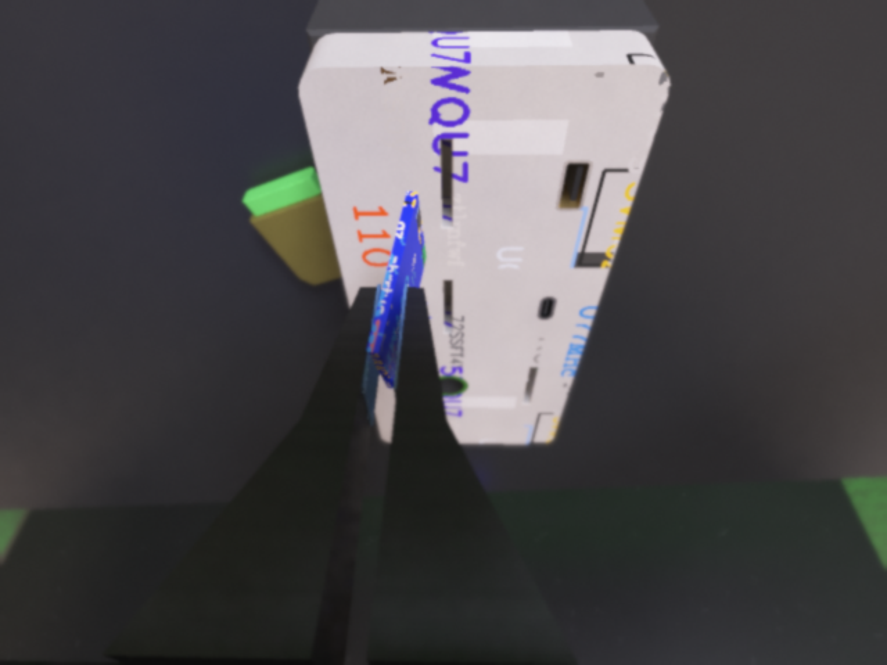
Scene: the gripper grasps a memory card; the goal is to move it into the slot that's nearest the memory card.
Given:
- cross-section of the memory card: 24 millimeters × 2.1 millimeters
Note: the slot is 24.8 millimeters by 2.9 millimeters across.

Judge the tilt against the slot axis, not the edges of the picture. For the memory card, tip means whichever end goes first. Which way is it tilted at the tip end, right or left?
right

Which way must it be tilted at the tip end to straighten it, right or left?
left

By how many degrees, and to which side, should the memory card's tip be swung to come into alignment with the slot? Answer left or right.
9 degrees, left

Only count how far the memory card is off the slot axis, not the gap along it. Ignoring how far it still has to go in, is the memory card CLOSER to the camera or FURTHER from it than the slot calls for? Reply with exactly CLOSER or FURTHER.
CLOSER

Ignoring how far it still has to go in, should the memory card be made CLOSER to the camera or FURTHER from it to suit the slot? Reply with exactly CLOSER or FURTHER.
FURTHER

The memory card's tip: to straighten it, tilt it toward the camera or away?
Away, by 19°.

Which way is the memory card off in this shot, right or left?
It's off to the left.

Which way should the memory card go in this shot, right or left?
It should go right.

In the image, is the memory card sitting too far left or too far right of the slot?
Left
